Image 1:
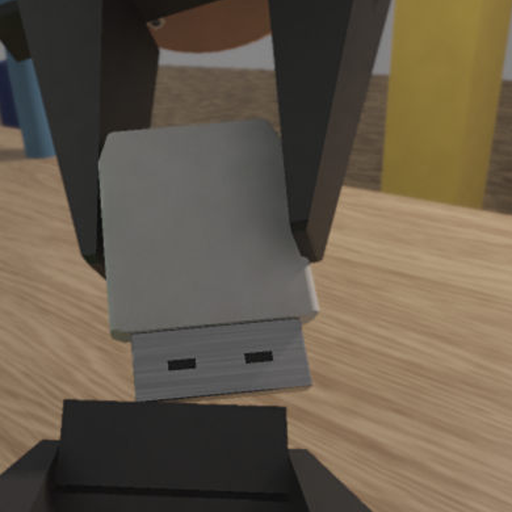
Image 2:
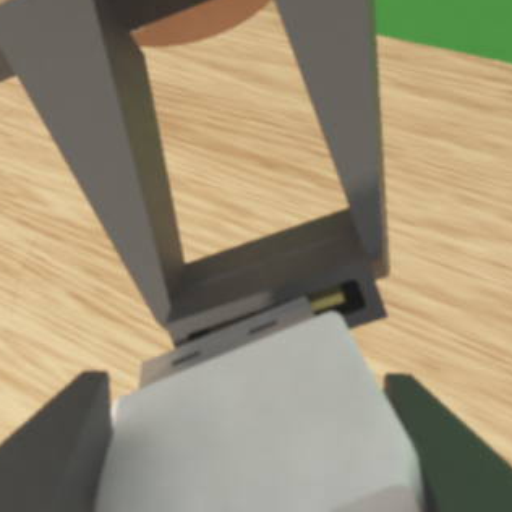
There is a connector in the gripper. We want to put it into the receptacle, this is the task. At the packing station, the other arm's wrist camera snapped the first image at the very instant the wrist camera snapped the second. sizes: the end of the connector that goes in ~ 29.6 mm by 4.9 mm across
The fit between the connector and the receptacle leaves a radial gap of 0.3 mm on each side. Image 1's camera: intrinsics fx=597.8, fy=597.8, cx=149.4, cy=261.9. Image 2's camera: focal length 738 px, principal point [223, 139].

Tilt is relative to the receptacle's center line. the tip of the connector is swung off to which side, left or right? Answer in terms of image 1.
right
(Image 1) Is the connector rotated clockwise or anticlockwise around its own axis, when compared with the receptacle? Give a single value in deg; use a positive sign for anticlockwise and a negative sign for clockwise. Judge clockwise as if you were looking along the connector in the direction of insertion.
1
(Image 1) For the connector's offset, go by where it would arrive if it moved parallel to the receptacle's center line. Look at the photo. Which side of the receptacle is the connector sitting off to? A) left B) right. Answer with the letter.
B
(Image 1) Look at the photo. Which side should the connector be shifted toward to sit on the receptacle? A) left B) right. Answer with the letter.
A
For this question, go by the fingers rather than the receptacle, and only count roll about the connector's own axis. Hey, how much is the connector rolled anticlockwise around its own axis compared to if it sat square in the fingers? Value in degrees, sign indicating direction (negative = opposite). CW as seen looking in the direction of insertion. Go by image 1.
22
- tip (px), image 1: [223, 397]
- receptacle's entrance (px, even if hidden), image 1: [173, 407]
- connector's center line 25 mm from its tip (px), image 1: [205, 260]
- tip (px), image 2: [227, 341]
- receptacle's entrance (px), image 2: [275, 321]
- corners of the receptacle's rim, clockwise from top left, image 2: [185, 334], [356, 278], [367, 307], [197, 362]
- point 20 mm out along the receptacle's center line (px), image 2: [276, 383]
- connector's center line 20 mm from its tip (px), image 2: [236, 402]
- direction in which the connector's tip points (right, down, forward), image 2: [-0.06, -0.15, 0.99]
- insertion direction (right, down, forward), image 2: [0.06, -0.20, 0.98]
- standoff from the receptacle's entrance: 2.0 mm
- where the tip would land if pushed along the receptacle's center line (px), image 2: [228, 336]
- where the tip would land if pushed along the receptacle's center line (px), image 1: [223, 409]
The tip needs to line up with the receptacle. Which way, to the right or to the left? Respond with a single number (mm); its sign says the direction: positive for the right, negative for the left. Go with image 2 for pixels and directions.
7.7
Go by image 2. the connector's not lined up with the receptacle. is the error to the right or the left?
to the left
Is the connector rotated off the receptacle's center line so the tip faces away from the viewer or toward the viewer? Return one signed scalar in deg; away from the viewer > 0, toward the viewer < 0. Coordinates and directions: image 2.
3
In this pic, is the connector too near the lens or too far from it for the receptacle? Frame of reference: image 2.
Too far
